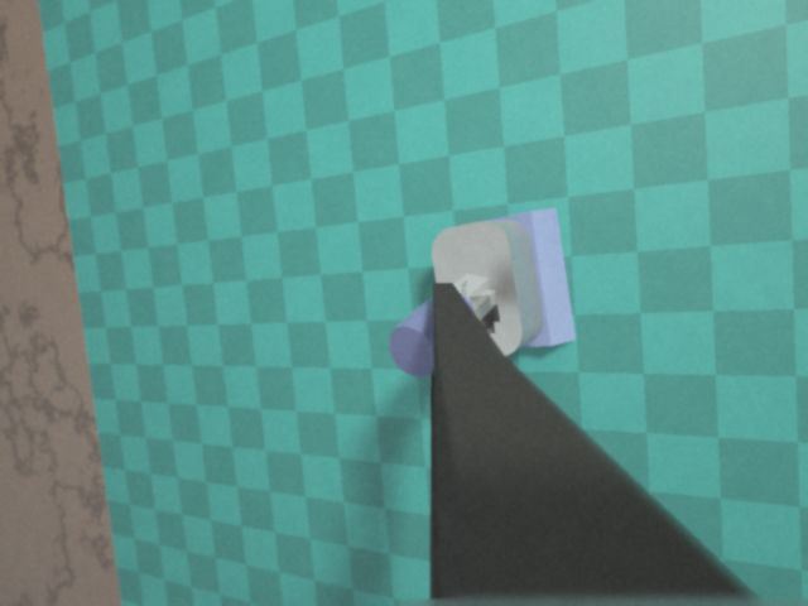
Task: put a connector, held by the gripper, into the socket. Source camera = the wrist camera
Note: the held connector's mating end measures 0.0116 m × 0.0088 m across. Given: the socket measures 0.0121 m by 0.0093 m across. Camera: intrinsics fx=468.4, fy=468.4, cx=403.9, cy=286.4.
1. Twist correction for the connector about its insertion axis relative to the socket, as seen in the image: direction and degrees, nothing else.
counterclockwise 21°

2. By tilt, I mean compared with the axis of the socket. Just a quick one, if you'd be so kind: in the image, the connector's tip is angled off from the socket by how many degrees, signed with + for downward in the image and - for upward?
-13°

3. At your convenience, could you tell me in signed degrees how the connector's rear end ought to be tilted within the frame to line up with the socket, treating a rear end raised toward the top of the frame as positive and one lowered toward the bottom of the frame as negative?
+13°

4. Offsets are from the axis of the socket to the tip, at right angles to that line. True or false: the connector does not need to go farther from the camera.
False

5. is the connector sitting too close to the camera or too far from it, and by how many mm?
too close to the camera, 5.2 mm

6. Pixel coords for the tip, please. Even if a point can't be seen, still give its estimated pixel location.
(477, 293)

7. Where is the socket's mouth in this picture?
(482, 314)

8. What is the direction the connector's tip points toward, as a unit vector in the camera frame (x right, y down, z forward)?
[0.54, -0.36, 0.76]

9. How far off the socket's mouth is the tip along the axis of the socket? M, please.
0.0079 m

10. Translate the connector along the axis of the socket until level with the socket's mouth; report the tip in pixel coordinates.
(489, 290)
